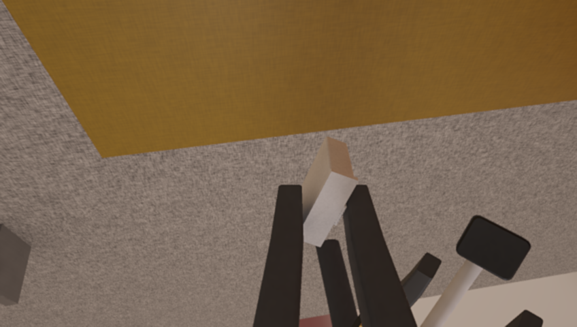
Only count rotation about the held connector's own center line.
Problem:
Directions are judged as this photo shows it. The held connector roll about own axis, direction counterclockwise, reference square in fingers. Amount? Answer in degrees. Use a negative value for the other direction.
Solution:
-21.6

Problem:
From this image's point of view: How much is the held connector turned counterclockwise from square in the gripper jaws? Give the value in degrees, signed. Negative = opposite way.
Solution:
-21.6

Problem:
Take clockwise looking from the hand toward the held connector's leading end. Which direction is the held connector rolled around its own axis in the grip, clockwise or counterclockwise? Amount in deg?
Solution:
21.6° clockwise

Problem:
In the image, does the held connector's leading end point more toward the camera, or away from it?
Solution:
away
